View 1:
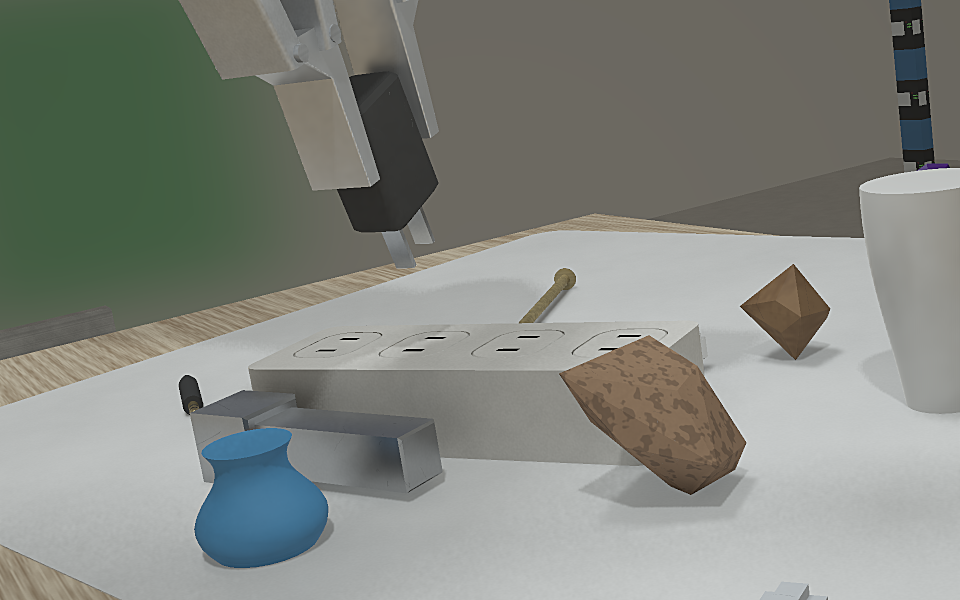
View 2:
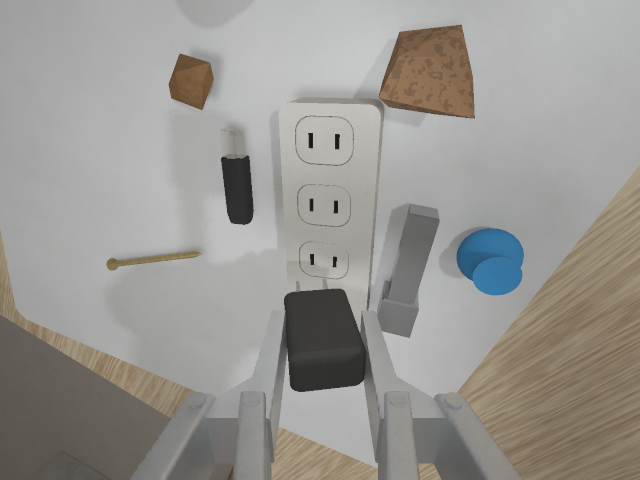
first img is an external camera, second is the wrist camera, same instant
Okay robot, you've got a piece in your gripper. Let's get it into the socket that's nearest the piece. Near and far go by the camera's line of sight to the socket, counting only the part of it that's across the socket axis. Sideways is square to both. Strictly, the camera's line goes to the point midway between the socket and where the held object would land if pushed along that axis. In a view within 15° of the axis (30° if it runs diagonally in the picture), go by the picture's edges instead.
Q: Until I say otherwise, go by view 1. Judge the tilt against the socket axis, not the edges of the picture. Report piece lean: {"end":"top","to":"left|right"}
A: {"end":"top","to":"left"}
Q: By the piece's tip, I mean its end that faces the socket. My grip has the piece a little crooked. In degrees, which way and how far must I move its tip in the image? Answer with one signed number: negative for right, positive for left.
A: 11.0°
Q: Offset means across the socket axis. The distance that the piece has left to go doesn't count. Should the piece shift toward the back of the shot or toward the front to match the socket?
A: Toward the back
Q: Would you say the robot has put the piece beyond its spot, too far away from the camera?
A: No
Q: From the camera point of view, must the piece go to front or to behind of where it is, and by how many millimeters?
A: To behind, 1.2 mm
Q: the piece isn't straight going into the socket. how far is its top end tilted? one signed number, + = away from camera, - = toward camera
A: -17.8°
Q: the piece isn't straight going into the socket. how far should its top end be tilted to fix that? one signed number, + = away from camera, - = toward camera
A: +17.8°
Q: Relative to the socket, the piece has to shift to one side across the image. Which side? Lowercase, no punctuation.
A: left
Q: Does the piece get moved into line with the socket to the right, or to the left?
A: left
